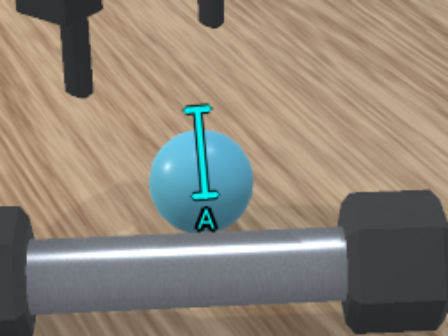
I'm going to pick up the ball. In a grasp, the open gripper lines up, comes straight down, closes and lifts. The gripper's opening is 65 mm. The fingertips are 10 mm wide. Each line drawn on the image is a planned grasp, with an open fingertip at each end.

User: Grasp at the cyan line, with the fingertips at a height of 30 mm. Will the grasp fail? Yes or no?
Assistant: Yes
